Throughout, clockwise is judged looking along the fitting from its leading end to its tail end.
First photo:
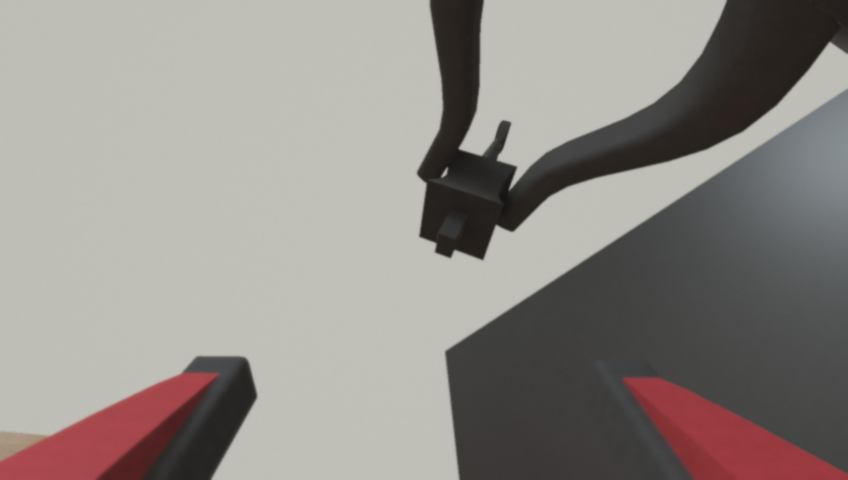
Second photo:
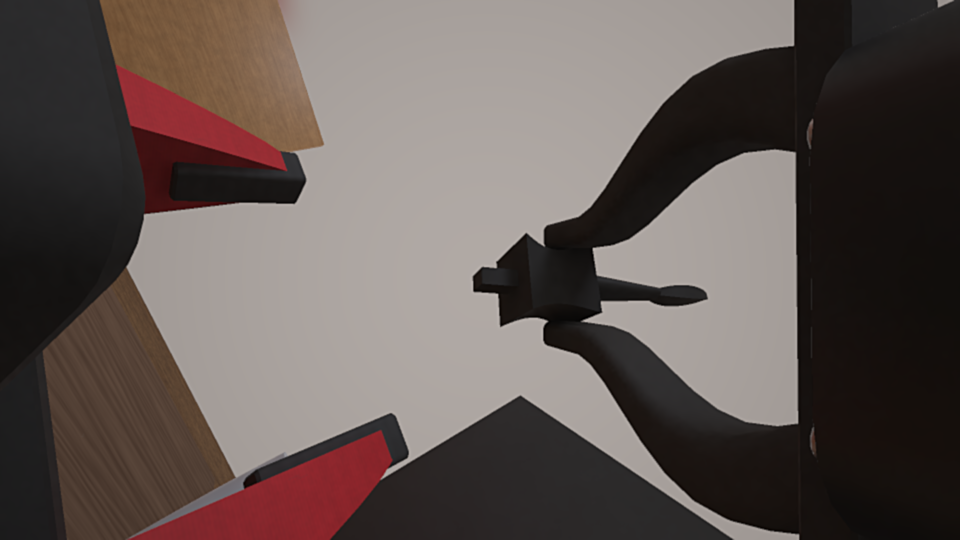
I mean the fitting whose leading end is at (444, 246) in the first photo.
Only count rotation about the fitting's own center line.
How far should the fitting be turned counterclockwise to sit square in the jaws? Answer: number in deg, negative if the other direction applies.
-18.4

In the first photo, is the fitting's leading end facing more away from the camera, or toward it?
Toward
